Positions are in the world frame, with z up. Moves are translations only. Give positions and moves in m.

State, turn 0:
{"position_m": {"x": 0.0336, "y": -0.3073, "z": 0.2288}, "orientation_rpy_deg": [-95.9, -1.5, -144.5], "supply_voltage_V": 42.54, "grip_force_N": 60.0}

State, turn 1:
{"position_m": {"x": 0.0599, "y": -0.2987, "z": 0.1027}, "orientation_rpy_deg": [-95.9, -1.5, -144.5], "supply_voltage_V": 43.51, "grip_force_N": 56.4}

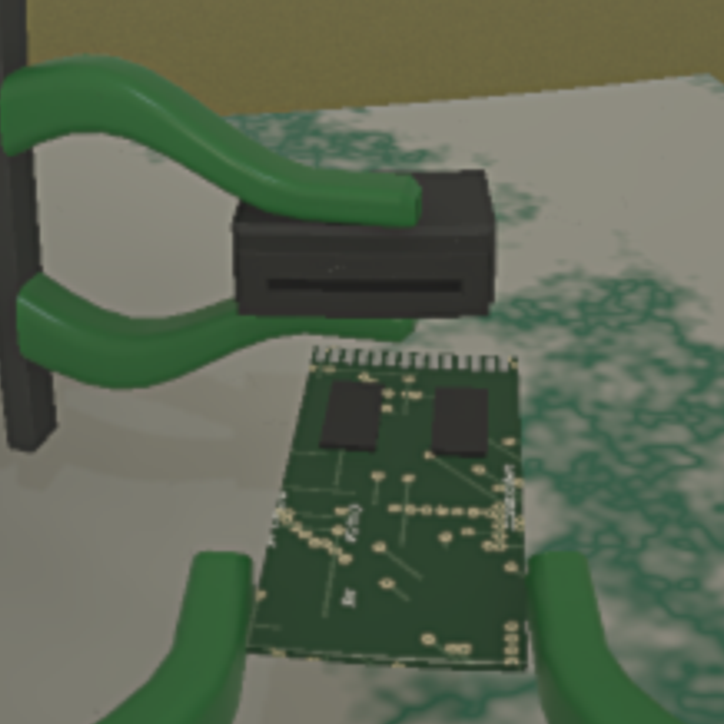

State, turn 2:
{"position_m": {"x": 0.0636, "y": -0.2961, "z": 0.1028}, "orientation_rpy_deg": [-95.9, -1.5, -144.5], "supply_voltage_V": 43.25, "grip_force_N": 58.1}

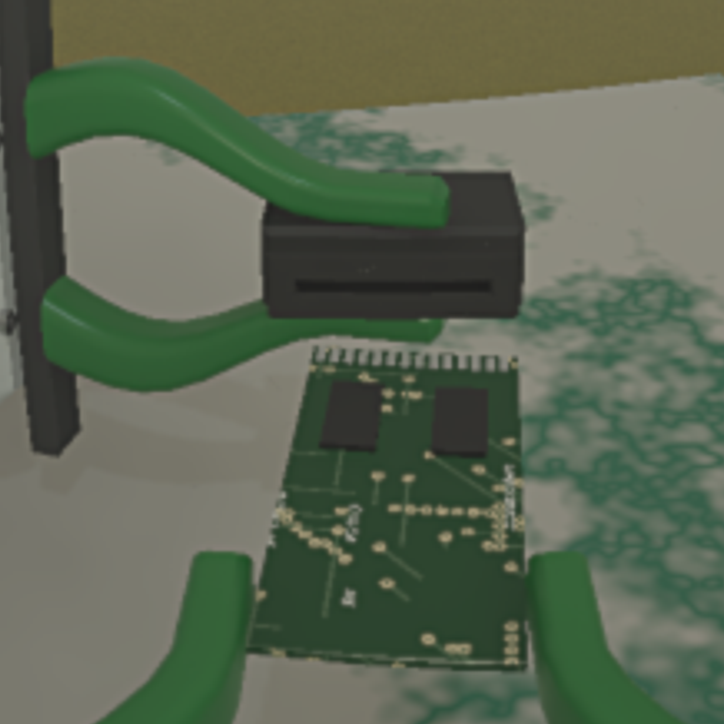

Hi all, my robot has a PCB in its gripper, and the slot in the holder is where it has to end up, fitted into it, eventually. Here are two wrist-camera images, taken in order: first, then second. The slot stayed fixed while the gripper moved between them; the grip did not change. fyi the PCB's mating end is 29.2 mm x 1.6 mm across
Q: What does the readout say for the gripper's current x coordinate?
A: 0.0636 m
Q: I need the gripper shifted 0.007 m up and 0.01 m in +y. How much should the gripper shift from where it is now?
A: {"x": 0.0000, "y": 0.0100, "z": 0.0070}
